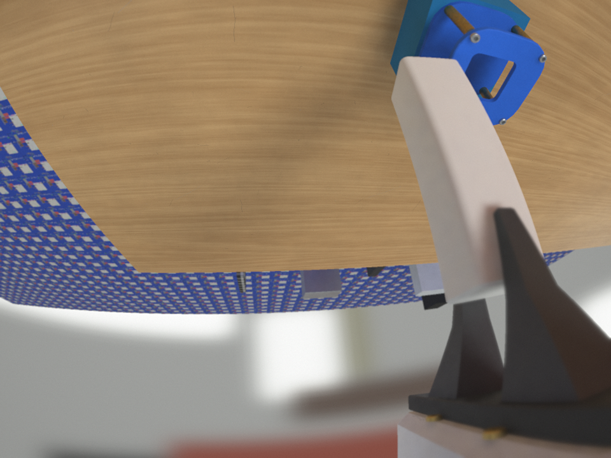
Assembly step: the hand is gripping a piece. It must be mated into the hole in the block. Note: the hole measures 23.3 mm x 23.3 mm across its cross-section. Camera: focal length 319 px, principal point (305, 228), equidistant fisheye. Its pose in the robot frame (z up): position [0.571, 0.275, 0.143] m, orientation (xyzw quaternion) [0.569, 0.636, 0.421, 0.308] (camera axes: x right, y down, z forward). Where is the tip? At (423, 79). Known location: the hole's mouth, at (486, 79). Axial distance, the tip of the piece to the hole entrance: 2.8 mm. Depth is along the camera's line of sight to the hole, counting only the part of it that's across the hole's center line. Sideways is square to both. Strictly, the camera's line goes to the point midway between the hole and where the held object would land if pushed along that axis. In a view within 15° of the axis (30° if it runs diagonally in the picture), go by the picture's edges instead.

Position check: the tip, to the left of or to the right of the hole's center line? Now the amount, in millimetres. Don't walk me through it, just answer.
21.9 mm left

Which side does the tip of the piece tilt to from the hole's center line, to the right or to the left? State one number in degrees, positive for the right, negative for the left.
3

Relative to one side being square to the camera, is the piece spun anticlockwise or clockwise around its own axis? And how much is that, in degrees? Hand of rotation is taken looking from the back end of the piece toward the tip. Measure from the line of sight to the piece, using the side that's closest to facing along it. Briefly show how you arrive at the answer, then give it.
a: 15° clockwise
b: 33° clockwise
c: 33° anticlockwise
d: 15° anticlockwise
Across its tip, its midline runs from (397, 79) to (448, 80)
Square to the camera, that would run from (398, 90) to (448, 69)
So it's rolled about 33° clockwise
Answer: b

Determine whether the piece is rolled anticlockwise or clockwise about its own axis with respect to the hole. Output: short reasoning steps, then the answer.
Across its tip, its midline runs from (397, 79) to (448, 80)
Matched to the hole, that would run from (397, 77) to (447, 82)
So it's rolled about 6° anticlockwise
Answer: Anticlockwise

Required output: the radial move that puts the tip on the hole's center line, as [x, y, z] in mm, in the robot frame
[-6.1, 29.3, 0.0]

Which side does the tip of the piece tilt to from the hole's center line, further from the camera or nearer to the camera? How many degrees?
3° nearer

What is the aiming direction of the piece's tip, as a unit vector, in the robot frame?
[-0.07, -0.01, -1.00]

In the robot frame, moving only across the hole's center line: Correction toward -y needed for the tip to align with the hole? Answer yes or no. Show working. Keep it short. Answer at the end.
Move to the right ≈ 21.9 mm, along [-0.82, 0.58, 0.00]
Move further from the camera ≈ 20.4 mm, along [0.58, 0.82, 0.00]
y: 21.9 × 0.58 + 20.4 × 0.82 = 29.4 mm
Answer: No

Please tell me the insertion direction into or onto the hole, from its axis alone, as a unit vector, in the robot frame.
[0.00, 0.00, -1.00]
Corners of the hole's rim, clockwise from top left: (474, 51), (518, 63), (495, 103), (453, 96)
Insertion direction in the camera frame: [-0.09, -0.89, 0.46]
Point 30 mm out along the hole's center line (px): (520, 132)
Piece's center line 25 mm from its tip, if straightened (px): (447, 126)
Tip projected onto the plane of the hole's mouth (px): (421, 75)
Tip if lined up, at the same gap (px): (489, 83)
